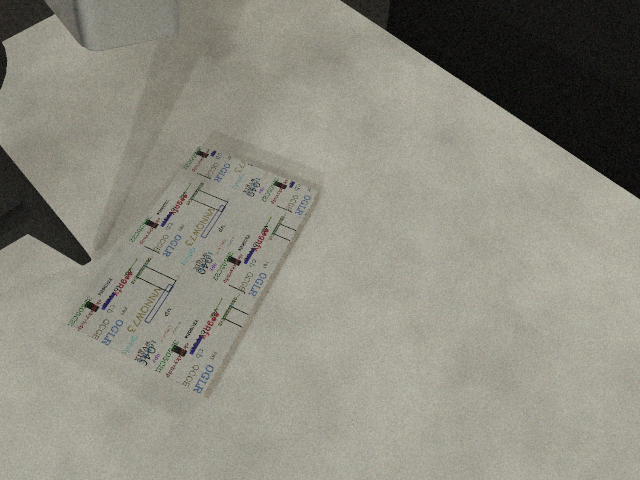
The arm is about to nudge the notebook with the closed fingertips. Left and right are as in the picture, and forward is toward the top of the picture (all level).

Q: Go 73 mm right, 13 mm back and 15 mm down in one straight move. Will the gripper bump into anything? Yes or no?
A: Yes
